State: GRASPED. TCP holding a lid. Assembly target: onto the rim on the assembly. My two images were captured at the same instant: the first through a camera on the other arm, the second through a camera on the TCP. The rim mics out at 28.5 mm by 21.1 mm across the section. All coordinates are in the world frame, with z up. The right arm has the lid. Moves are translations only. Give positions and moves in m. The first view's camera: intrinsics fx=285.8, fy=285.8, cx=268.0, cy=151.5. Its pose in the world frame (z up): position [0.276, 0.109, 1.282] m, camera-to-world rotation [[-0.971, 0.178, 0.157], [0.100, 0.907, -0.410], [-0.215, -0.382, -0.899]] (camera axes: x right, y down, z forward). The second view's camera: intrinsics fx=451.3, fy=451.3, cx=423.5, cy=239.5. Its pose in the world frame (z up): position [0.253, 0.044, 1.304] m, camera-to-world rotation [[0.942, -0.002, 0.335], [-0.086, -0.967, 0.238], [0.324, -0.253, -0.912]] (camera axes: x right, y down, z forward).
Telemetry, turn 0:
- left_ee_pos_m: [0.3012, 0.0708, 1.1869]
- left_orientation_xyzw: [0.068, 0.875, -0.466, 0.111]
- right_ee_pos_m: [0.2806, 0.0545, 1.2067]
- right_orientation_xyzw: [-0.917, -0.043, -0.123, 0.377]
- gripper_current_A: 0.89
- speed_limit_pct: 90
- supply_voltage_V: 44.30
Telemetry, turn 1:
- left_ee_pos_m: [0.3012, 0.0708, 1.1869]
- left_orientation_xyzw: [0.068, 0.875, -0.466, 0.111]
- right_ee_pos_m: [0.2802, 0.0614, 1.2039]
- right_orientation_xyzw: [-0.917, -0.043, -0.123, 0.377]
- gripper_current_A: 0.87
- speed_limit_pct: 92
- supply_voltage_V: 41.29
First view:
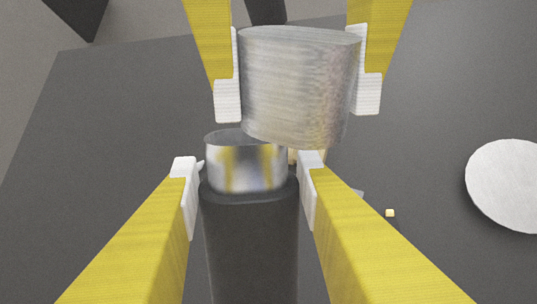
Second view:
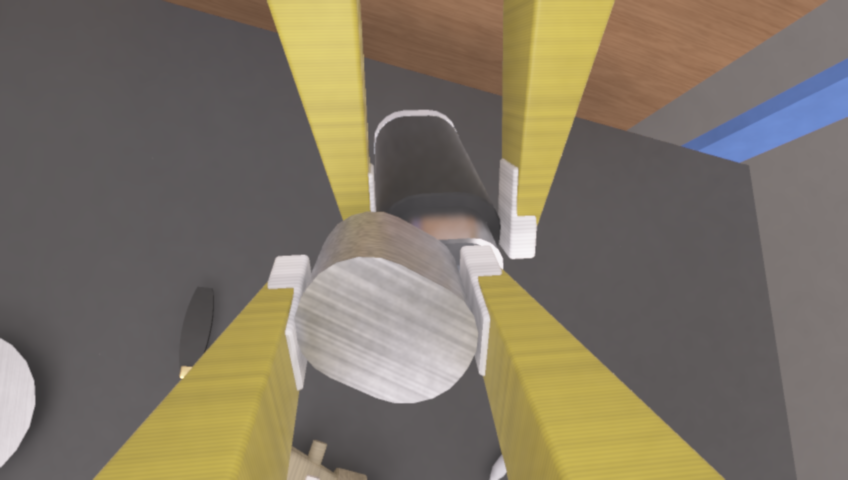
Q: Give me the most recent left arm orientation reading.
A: [0.068, 0.875, -0.466, 0.111]
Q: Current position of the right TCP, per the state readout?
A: [0.2802, 0.0614, 1.2039]
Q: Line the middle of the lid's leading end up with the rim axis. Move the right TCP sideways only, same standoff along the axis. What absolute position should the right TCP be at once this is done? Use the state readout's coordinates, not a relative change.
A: [0.2956, 0.0583, 1.2050]
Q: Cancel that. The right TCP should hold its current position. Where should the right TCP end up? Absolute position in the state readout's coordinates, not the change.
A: [0.2802, 0.0614, 1.2039]
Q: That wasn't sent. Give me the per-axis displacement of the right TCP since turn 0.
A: [-0.0004, 0.0069, -0.0028]
